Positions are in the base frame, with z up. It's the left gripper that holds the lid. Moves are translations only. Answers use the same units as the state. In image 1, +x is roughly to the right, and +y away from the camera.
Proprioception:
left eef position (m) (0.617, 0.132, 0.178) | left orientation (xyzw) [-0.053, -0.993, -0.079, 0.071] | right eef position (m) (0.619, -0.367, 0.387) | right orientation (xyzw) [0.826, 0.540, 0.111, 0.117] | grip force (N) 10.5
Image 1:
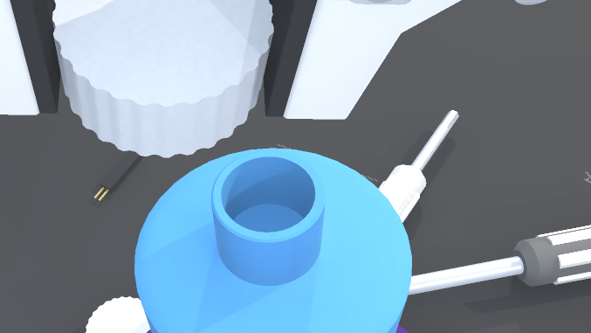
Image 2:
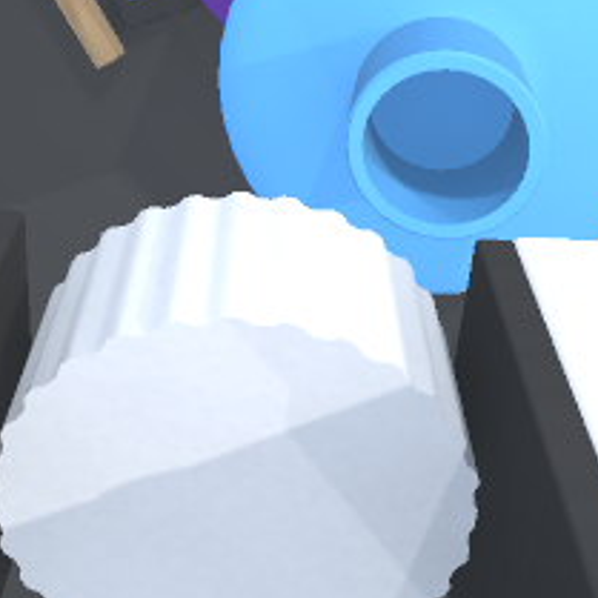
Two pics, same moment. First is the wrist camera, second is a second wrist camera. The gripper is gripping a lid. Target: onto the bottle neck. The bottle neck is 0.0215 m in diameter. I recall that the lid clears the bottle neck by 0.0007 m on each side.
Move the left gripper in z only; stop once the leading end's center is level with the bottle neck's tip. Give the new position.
(0.617, 0.132, 0.141)
